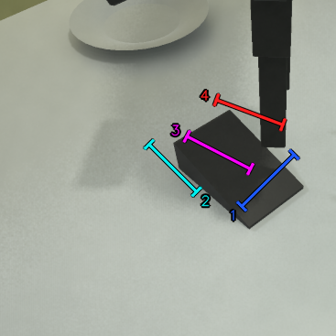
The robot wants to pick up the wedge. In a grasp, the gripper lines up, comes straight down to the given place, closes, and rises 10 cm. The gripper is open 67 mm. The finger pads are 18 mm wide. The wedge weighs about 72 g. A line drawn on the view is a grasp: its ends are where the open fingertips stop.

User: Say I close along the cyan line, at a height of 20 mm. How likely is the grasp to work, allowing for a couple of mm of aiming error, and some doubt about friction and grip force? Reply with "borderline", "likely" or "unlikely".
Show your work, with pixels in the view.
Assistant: Open fingertips: [149, 144] and [196, 191]
Way in: clear.
Between the pads: nothing. They close 2 mm to the side of it.
Answer: unlikely
